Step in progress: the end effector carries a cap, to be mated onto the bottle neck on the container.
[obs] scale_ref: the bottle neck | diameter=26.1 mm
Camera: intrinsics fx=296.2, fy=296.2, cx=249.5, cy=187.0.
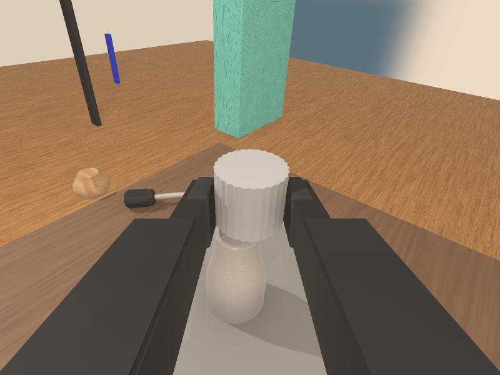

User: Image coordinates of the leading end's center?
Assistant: [249, 217]
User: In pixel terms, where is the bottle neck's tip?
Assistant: [238, 231]
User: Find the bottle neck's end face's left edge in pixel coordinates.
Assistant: [215, 230]
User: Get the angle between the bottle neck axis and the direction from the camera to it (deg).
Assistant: 47°
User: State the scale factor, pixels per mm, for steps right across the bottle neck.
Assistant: 1.8
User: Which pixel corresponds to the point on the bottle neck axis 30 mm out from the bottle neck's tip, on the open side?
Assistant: [240, 186]
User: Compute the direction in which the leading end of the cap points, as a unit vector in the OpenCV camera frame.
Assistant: [-0.04, 0.81, 0.58]
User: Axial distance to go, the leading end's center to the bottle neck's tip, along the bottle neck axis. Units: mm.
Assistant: 18 mm
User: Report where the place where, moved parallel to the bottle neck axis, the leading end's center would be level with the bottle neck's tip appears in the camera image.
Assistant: [247, 243]
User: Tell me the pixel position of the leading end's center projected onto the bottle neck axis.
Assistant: [239, 205]
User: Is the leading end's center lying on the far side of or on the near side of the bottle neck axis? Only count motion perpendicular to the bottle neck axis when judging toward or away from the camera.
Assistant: near side
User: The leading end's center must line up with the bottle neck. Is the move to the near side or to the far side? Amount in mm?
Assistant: far side, 9 mm
